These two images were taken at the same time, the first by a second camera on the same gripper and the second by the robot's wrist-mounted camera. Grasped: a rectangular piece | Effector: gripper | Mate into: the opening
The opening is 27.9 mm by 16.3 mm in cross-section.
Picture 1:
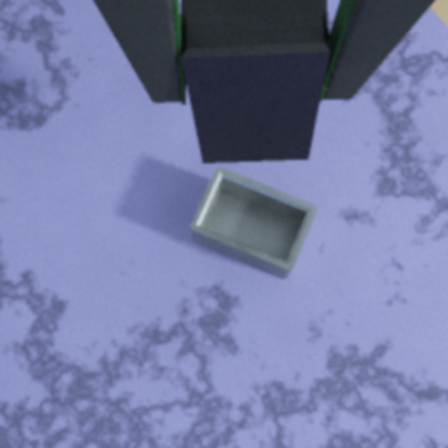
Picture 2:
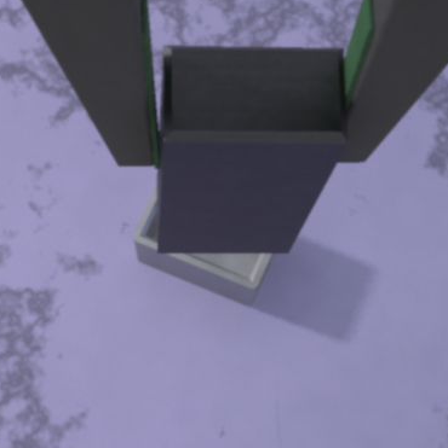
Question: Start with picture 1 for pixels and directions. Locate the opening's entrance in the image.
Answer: (254, 217)
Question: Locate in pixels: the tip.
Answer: (254, 135)
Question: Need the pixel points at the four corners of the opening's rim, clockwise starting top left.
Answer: (221, 175), (307, 211), (287, 260), (200, 224)
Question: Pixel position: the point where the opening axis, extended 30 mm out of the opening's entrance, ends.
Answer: (260, 186)
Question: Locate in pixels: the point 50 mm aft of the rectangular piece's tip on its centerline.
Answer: (253, 26)
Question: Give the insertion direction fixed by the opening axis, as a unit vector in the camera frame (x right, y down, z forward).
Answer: [0.01, 0.18, 0.98]
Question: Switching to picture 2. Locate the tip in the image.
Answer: (221, 220)
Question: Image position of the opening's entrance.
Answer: (210, 226)
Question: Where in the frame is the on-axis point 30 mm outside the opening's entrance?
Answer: (213, 174)
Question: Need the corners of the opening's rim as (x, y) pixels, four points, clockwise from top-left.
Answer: (171, 176), (275, 218), (249, 276), (144, 233)
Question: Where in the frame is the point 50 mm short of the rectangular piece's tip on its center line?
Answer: (252, 103)
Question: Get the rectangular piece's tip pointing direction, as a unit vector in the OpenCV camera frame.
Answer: [-0.05, 0.16, 0.99]
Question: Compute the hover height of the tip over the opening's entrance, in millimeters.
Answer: 34.4 mm
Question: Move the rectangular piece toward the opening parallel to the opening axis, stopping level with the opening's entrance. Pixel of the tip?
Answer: (217, 272)
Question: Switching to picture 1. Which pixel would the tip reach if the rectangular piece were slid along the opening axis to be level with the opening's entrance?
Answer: (248, 179)
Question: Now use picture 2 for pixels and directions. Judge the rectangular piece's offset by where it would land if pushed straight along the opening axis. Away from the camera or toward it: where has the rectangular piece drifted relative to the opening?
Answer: Toward it
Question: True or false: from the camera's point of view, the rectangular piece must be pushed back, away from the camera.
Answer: True
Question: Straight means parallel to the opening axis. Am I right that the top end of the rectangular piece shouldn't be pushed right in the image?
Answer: Yes
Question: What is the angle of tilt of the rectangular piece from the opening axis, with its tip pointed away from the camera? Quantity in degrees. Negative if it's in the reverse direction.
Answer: 1
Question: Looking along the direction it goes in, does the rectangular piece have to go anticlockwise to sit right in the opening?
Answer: No
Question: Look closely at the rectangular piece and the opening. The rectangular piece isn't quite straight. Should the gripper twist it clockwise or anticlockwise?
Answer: clockwise
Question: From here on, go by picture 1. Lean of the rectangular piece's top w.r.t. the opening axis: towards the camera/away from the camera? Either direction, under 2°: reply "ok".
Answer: ok
